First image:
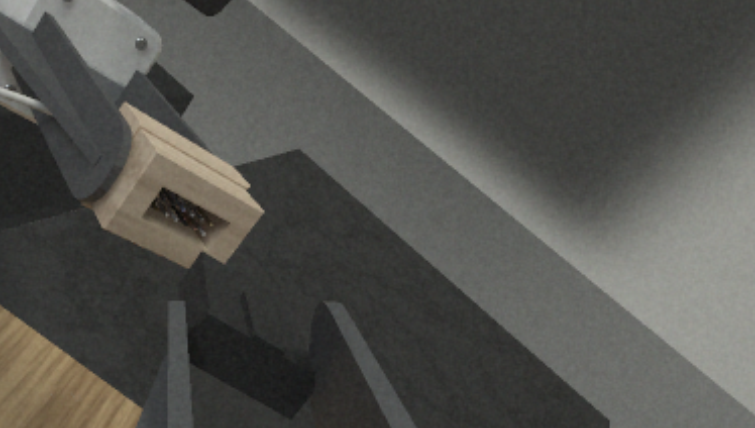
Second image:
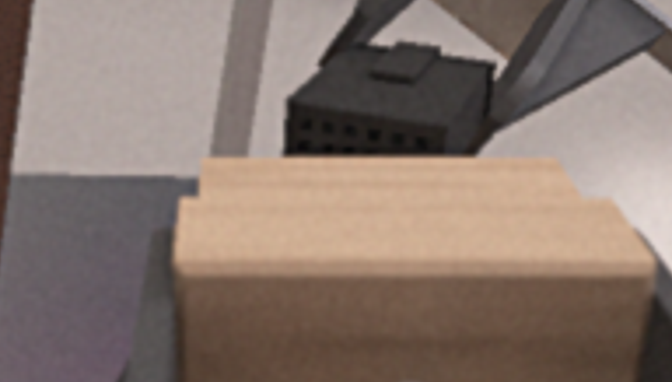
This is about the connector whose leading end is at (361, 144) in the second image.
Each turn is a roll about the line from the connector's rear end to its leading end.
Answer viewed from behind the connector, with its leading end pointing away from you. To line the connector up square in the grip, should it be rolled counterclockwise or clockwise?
counterclockwise
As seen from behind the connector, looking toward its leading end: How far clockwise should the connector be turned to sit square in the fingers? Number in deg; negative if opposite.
-31.8
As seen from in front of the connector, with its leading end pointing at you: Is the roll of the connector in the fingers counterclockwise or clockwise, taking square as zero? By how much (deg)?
counterclockwise, 31.8 deg
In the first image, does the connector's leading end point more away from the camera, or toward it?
away
